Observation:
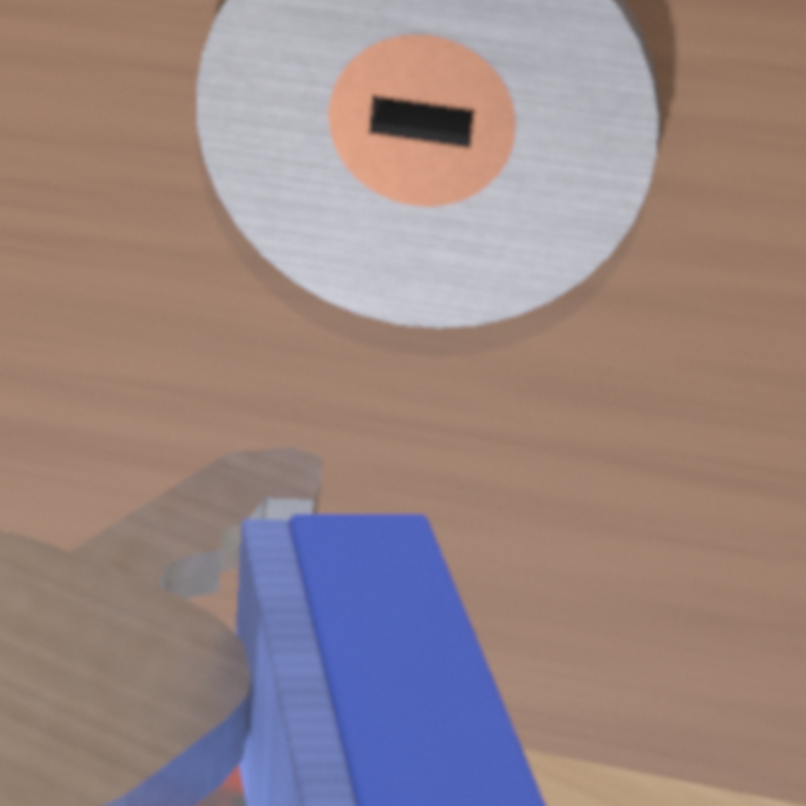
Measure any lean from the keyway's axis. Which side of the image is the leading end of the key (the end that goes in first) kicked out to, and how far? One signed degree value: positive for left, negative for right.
-22°
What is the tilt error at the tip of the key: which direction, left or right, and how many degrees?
Right, 22°
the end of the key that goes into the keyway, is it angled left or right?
right
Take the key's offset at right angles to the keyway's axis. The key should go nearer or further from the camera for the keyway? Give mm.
Nearer, 2.8 mm.
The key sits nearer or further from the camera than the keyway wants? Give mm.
Further, 2.8 mm.
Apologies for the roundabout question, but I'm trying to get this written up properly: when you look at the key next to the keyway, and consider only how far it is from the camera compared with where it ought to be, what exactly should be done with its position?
Move it closer to the camera
